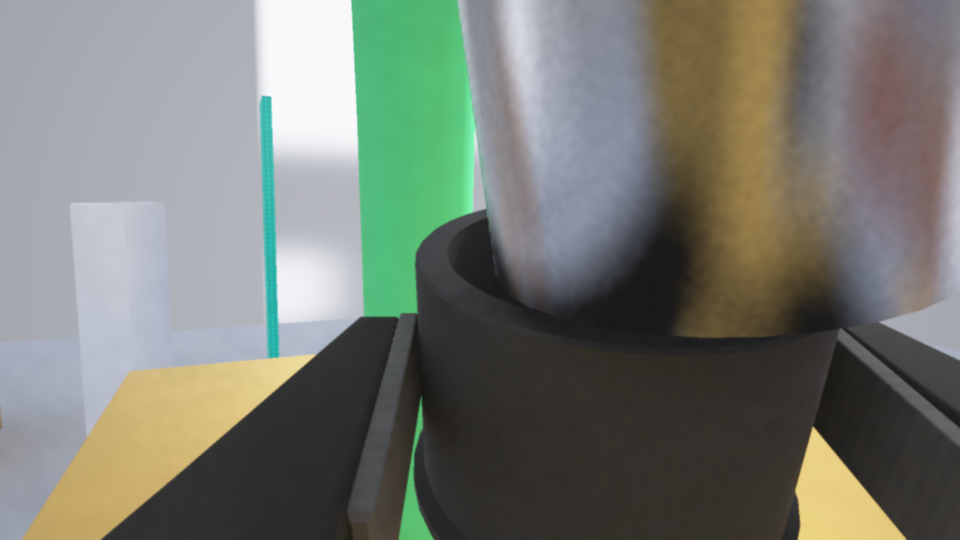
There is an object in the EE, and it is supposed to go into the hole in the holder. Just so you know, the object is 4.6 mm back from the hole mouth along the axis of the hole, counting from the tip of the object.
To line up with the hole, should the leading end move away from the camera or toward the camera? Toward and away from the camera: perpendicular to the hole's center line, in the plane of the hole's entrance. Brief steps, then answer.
Leading end at [701, 246], hole at [615, 249]
Gap along the axis ≈ 4.6 mm
Pushed straight in, it lands at [694, 290]
Its miss has a component of 31.9 px toward the camera
Scale that way ≈ 3.3 px/mm
Offset = 31.9 / 3.3 = 9.7 mm
Final answer: away

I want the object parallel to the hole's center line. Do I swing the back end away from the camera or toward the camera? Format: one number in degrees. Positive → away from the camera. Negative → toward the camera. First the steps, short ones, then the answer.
Leading end at [701, 246]
10 mm back along its center line: [699, 139]
If it were straight, that would be at [718, 139]
The difference has a component of 0.5 px away from the camera
At about 1.77 px/mm, that's 0.5 / 1.77 = 0.3 mm
Its back end leans asin(0.3 / 10) = 2° that way, so its leading end points toward the camera
Final answer: -2

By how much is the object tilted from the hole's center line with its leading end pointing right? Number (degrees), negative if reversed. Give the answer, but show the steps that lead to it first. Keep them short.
Leading end at [701, 246]
10 mm back along its center line: [699, 139]
If it were straight, that would be at [718, 139]
The difference has a component of 19.1 px left
At about 12.07 px/mm, that's 19.1 / 12.07 = 1.6 mm
Its back end leans asin(1.6 / 10) = 9° that way, so its leading end points right
Final answer: 9

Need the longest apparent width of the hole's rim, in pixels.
358

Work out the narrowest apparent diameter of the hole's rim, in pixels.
120

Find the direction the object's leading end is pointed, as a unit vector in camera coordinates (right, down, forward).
[0.14, 0.94, 0.30]

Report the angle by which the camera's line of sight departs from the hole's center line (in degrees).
71

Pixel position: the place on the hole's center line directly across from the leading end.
[618, 211]
